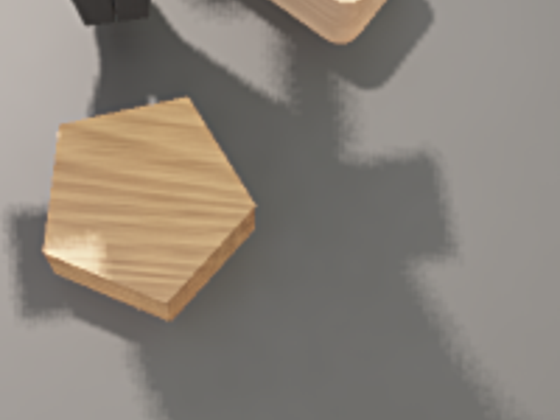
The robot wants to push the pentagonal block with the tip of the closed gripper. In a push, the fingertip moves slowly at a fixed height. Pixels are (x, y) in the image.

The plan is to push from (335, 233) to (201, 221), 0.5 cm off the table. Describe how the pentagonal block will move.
It slides along with almost no turn.
